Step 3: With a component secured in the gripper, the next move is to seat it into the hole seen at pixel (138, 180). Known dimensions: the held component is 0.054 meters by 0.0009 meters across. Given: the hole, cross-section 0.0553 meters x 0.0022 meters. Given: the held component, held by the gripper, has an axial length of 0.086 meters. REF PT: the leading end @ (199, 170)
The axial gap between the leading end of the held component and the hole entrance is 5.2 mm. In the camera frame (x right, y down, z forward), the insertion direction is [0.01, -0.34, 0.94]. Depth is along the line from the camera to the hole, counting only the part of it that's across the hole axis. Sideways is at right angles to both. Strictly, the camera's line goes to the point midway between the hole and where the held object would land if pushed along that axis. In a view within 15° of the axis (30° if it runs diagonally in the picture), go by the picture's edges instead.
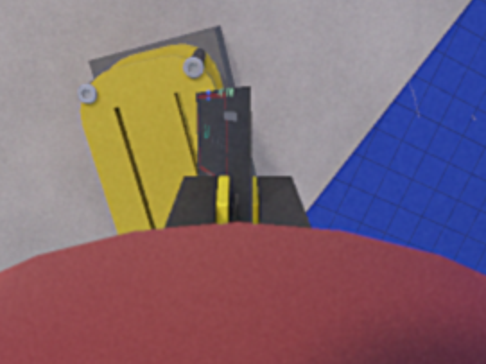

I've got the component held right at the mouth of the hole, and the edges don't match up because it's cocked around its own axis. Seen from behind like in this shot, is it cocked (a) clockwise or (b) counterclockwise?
a
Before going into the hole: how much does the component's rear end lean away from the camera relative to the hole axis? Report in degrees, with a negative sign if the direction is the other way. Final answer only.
-14
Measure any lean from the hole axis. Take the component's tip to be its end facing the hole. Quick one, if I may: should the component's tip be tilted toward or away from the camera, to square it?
Toward
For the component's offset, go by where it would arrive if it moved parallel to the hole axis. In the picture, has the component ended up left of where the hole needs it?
No
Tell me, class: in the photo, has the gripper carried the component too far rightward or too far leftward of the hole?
It has carried it too far rightward.
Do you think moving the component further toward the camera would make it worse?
Yes
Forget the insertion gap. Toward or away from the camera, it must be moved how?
Away from the camera
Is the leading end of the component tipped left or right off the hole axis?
Left
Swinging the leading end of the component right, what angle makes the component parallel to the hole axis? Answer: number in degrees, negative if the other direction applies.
7
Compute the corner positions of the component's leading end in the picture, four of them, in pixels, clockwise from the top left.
(195, 96), (198, 96), (202, 242), (199, 242)
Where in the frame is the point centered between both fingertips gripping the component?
(237, 199)
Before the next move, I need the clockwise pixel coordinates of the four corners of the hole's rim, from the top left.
(113, 108), (119, 106), (162, 247), (156, 249)
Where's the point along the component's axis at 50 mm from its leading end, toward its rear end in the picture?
(223, 189)
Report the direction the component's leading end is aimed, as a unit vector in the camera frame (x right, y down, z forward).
[-0.18, -0.15, 0.97]
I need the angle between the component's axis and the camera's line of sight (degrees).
10 deg
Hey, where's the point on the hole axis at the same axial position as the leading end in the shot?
(136, 185)
